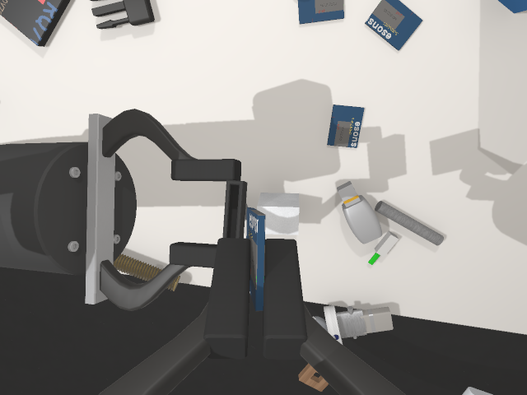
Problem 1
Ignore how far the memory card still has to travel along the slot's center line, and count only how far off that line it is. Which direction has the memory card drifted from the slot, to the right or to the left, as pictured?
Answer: It has drifted to the right.
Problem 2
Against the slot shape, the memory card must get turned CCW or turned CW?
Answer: CW
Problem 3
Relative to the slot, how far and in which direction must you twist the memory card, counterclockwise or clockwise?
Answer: Twist it 3.0° clockwise.
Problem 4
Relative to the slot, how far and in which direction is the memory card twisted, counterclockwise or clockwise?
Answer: It's twisted 3.0° counterclockwise.
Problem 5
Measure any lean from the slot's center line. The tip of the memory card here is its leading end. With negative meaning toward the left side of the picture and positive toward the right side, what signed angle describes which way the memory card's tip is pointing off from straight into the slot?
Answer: -7.7°
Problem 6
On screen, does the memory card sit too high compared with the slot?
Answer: No
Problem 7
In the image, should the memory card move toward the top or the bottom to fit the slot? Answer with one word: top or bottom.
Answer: top
